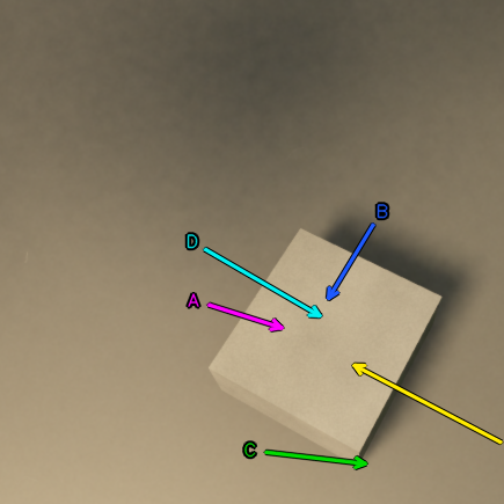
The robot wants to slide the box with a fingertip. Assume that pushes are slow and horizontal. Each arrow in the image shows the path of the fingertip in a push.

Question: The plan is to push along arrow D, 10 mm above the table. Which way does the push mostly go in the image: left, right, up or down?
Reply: right

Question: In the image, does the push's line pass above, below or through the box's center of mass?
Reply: Above it

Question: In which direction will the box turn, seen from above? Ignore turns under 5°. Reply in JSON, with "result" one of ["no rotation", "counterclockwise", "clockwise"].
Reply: {"result": "clockwise"}
